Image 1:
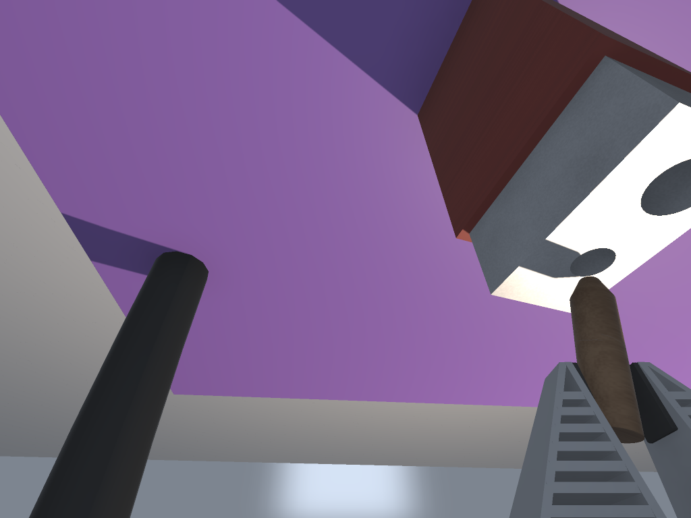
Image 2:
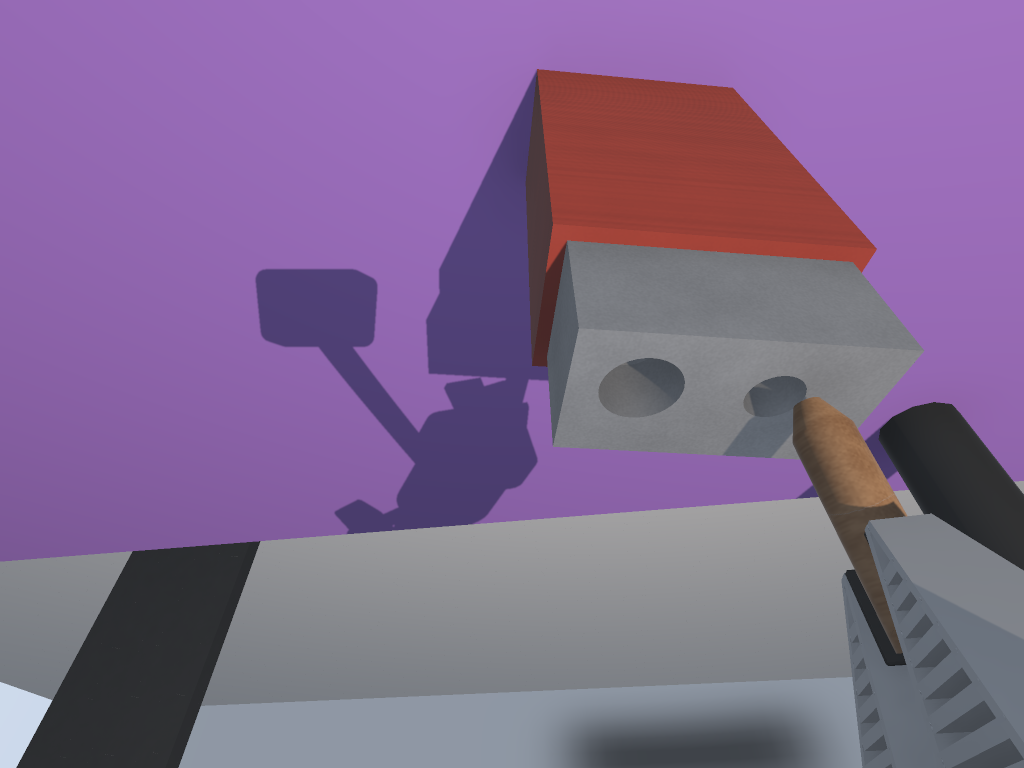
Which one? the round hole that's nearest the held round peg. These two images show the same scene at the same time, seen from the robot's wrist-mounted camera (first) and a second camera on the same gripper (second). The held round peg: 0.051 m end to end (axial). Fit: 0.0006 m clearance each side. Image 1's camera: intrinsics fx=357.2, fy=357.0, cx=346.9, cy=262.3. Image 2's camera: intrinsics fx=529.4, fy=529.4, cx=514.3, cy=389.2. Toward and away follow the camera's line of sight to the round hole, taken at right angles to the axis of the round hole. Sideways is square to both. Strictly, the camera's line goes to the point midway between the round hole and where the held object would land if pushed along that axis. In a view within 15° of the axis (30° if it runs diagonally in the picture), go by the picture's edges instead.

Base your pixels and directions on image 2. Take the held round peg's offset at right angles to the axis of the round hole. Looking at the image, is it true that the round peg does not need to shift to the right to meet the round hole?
Yes
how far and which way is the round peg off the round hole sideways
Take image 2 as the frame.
6 mm right
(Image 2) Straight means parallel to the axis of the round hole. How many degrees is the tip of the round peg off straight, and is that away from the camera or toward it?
17°, toward the camera
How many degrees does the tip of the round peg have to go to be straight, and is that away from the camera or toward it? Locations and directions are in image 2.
17°, away from the camera
